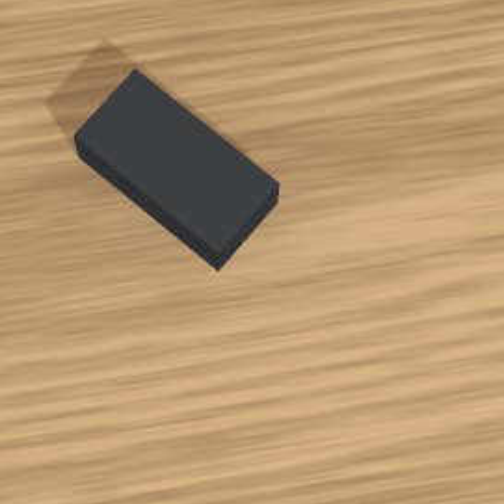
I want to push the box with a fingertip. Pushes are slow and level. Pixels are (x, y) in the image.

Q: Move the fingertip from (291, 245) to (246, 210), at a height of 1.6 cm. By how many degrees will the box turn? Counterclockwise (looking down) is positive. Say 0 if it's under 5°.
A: 0
